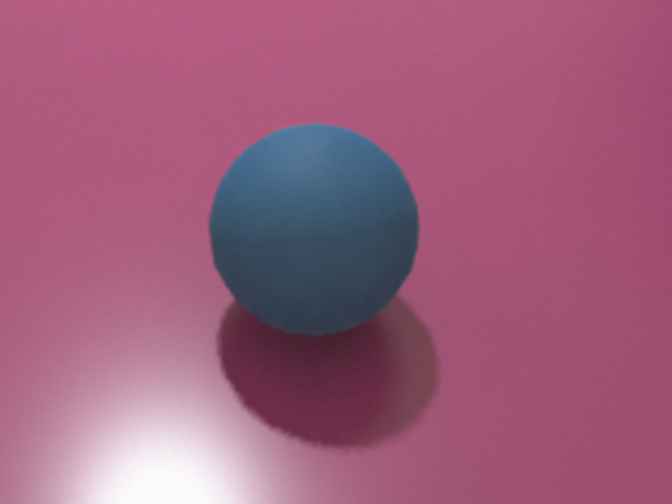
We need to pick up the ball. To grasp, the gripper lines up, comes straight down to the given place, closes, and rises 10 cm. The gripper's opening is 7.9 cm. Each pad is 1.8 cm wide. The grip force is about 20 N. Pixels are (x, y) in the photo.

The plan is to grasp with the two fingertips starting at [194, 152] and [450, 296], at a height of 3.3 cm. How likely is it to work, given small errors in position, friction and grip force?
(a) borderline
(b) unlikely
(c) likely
a
